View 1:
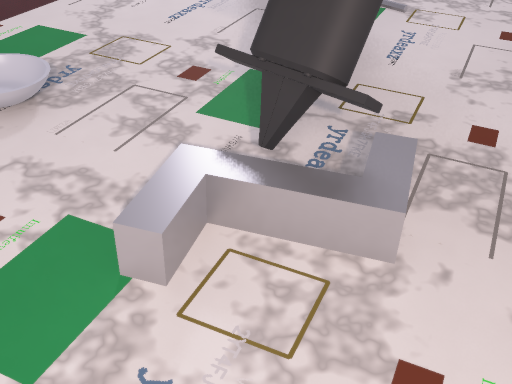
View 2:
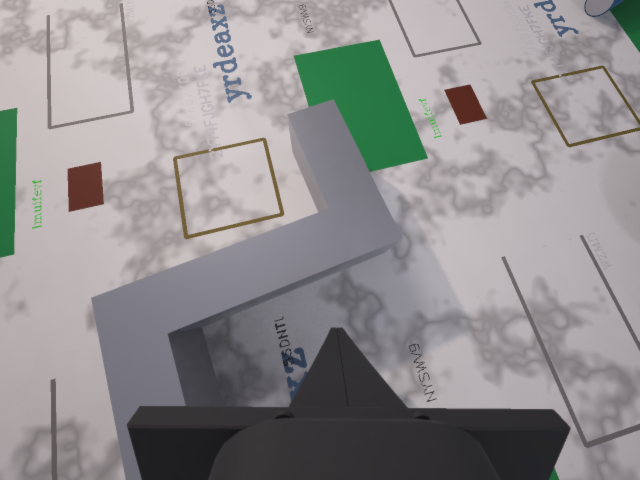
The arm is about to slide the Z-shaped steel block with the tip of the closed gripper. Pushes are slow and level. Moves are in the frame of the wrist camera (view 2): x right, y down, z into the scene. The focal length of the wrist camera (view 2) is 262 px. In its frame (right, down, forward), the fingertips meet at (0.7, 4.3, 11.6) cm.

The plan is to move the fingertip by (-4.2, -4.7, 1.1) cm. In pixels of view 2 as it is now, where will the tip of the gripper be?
(249, 230)

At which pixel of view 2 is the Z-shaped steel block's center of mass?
(260, 271)

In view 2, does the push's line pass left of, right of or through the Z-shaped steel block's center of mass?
Right of it

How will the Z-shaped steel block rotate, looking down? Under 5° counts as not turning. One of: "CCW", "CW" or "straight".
CCW
